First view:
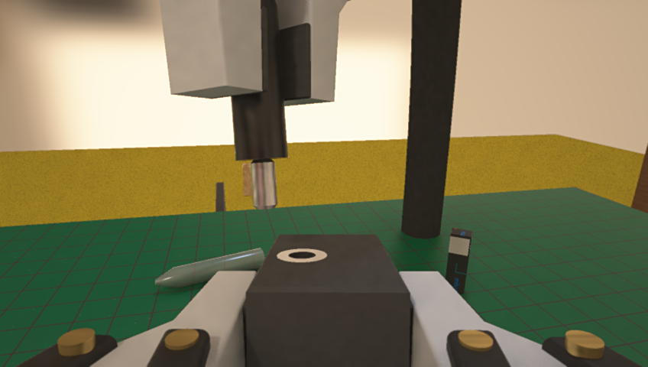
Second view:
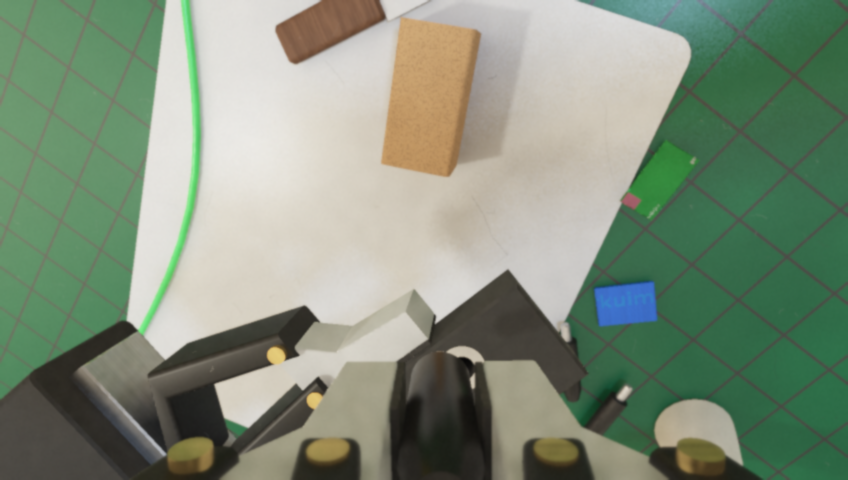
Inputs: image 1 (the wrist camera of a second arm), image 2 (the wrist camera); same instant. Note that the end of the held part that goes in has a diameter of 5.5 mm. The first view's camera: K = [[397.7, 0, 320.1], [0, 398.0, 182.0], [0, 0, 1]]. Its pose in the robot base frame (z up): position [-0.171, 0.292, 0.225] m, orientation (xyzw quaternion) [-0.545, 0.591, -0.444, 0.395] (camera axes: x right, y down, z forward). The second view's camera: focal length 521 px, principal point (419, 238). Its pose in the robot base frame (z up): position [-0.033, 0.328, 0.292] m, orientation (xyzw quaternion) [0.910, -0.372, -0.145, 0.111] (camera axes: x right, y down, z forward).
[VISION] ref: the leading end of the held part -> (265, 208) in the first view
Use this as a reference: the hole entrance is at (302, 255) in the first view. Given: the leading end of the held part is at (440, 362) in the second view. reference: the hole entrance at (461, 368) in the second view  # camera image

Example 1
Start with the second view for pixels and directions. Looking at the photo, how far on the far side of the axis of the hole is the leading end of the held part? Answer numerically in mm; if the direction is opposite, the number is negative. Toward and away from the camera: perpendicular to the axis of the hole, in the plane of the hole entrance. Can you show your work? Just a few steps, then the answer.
The second view: tip at (440, 362), hole at (461, 368)
The first view: tip at (265, 208), hole at (302, 255)
Let g be the gap along the axis, d the offset away from the second view's camera, and s the offset to the right in the second view
s ≈ -4.8 mm
In the second view it looks -1.8 mm out along the axis: 0.4 g + 0.91 d + 0.04 s = -1.8
In the first view it looks 10.4 mm out along the axis: 0.96 g - 0.16 d + 0.21 s = 10.4
Solving: g = 10.8 mm, d = -6.5 mm
Answer: -6.5

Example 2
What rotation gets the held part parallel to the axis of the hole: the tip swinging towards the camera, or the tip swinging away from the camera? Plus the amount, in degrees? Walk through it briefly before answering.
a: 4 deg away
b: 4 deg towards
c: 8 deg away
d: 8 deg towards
Tip at (440, 362)
30 mm back along its center line: (440, 423)
If it were straight, that would be at (441, 437)
The difference has a component of 13.5 px towards the camera
At about 5.79 px/mm, that's 13.5 / 5.79 = 2.3 mm
Its rear end leans asin(2.3 / 30) = 4° that way, so its tip points away from the camera
Answer: b
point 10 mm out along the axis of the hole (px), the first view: (301, 211)
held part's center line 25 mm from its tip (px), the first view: (257, 95)
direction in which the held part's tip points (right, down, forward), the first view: [0.07, 1.00, 0.04]
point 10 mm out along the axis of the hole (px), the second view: (464, 387)
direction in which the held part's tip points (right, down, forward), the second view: [0.04, -0.09, 1.00]
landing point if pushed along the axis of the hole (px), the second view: (440, 344)
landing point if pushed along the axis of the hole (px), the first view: (266, 255)
